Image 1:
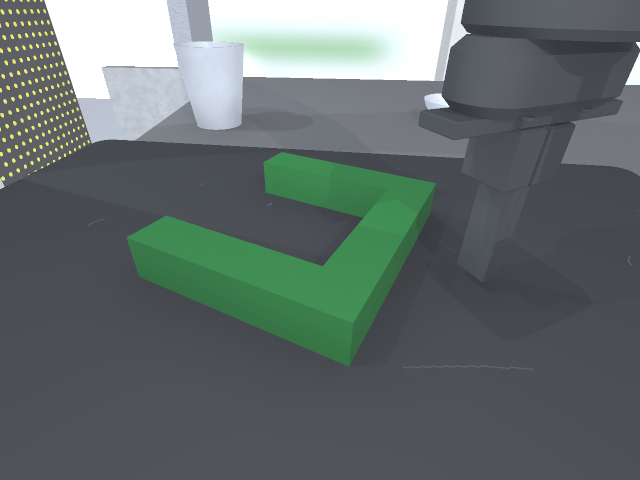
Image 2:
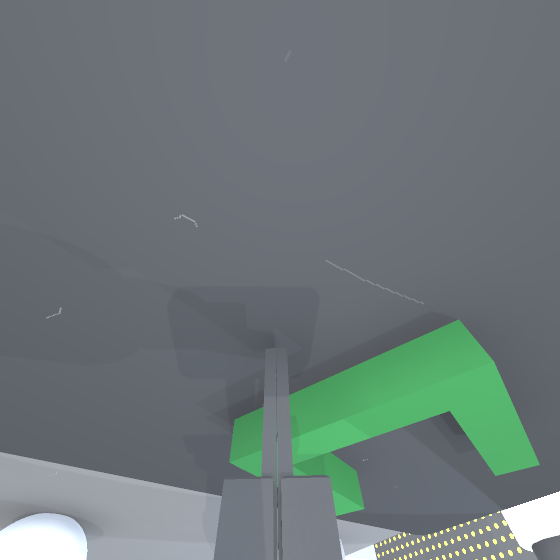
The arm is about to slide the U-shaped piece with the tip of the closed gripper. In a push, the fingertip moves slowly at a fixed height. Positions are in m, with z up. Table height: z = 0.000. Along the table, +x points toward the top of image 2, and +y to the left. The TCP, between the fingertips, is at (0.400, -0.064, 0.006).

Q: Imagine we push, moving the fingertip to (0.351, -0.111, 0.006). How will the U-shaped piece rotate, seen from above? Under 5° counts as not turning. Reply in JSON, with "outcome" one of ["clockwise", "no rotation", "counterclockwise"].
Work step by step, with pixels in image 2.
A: The push goes from (276, 358) to (355, 412).
In image 2, it goes mostly right.
The center of mass is at (372, 433). Projected to the push's height, it's at (370, 423).
The push's line passes through the center of mass.
Pushing right, through the center of mass, slides it with almost no turn.
Answer: {"outcome": "no rotation"}
